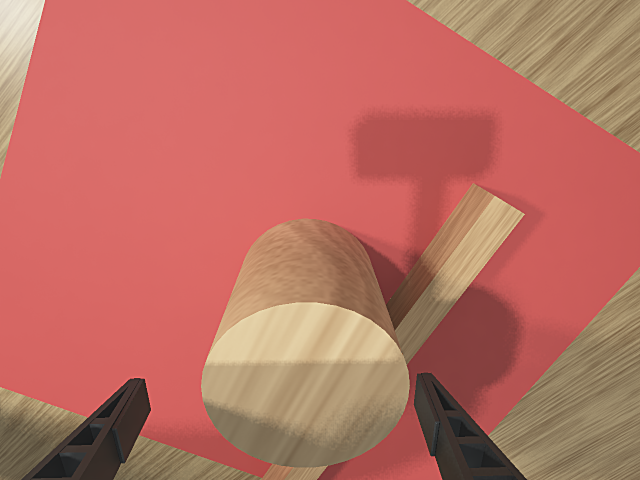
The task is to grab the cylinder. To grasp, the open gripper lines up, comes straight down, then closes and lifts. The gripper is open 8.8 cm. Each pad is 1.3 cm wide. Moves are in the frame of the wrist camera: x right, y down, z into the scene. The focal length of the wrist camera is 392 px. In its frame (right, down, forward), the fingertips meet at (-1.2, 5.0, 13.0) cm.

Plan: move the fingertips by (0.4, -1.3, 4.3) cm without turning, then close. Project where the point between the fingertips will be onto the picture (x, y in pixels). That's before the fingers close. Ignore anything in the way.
(301, 325)

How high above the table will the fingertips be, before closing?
3.4 cm

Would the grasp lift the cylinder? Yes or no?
Yes
